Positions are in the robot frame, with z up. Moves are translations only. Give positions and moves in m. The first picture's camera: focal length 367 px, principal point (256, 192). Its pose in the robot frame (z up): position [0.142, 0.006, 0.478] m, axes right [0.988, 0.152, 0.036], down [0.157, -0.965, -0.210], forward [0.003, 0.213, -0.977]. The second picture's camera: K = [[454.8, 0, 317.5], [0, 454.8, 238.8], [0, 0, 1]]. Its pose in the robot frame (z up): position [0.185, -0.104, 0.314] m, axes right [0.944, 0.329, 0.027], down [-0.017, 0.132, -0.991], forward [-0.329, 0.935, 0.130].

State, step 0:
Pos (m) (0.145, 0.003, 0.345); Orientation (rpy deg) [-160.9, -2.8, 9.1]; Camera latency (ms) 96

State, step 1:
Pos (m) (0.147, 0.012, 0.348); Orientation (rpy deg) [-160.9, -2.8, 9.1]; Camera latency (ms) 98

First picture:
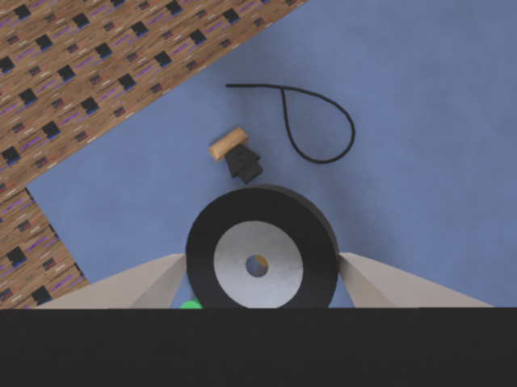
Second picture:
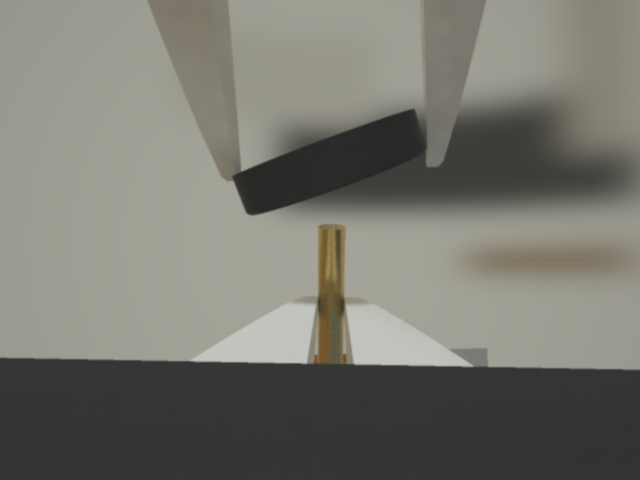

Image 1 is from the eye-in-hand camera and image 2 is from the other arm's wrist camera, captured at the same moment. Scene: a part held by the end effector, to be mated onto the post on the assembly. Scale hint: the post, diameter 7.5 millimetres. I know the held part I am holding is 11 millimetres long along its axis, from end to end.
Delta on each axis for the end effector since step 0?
(0.002, 0.009, 0.003)

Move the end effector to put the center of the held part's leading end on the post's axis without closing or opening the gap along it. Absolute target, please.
(0.148, 0.007, 0.346)
